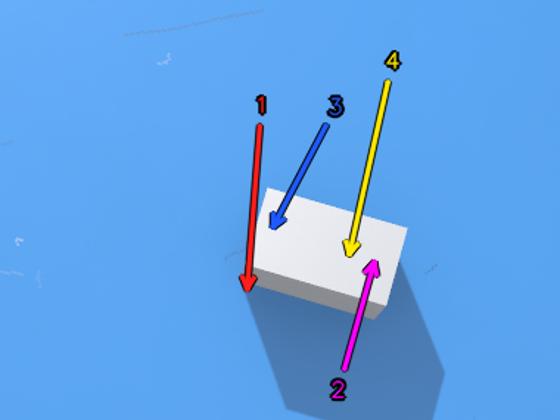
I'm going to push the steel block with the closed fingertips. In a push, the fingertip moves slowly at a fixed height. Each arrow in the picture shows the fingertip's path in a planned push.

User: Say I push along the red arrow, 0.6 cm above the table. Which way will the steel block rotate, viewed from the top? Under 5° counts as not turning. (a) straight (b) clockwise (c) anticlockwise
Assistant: c

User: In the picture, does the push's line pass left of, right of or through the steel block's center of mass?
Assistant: Left of it

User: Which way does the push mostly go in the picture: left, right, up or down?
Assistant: down

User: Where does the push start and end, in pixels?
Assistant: From (259, 125) to (247, 288)
